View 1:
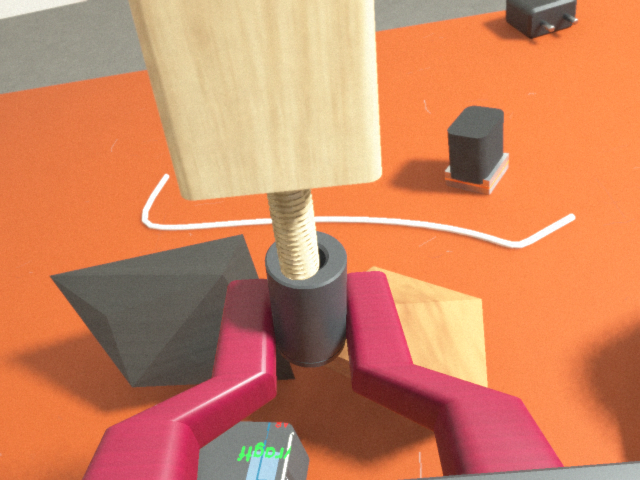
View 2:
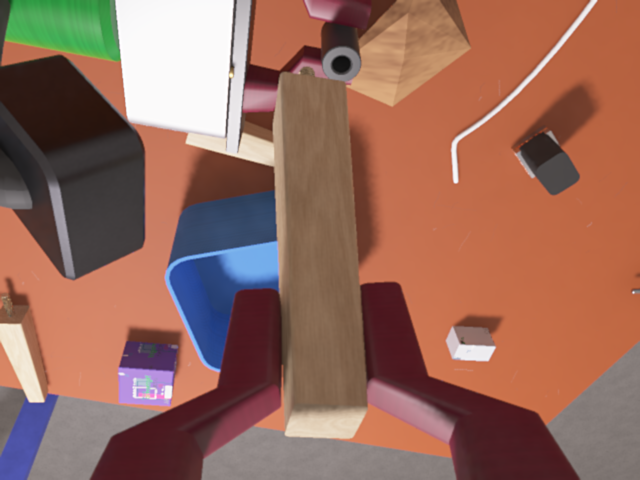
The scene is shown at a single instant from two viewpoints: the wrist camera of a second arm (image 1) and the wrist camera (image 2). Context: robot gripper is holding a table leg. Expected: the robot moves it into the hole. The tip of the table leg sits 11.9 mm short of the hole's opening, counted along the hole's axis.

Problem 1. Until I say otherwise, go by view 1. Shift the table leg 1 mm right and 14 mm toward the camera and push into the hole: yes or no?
No. That move goes the wrong way. Tilt the table leg's tail end 3° right, pivoting on its leading end. Move the table leg 1 mm right and 14 mm away from the camera. Then guide it straight in.
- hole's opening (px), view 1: [305, 256]
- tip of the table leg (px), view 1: [300, 266]
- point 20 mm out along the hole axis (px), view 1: [300, 168]
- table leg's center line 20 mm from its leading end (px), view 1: [283, 154]
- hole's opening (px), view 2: [341, 65]
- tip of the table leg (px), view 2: [306, 73]
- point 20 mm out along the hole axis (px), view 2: [344, 94]
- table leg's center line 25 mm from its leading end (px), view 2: [308, 110]
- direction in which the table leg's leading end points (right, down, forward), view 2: [-0.04, -0.71, 0.70]
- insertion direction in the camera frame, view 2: [-0.02, -0.75, 0.67]
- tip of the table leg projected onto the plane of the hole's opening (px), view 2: [306, 56]
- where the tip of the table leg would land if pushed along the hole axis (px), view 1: [303, 315]
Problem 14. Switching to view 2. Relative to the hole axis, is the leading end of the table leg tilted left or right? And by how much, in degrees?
2° left
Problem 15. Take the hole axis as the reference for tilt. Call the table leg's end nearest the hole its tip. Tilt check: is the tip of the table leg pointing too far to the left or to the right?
left
